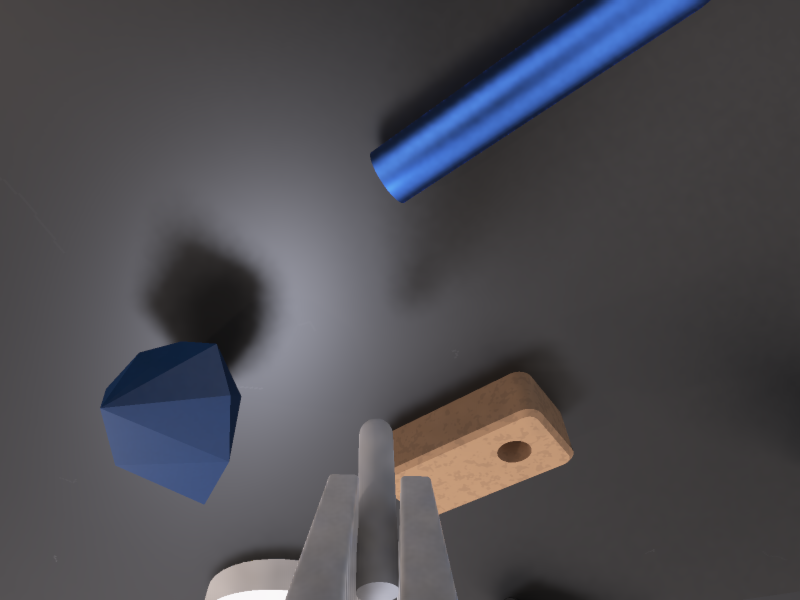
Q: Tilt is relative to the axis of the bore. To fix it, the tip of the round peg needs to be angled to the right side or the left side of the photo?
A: It needs to be angled to the right side.
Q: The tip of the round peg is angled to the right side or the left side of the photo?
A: It is angled to the left side.
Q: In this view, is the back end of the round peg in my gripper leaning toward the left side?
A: No
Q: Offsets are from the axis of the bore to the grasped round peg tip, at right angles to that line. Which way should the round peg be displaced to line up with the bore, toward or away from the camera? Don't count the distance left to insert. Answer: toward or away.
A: away
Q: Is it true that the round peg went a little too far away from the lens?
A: No
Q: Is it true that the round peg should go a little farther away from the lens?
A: Yes
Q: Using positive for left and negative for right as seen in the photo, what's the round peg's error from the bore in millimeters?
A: +26 mm
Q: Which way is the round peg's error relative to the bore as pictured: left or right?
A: Left
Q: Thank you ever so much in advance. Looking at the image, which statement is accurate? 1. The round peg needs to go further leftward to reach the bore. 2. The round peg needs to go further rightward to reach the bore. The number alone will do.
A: 2
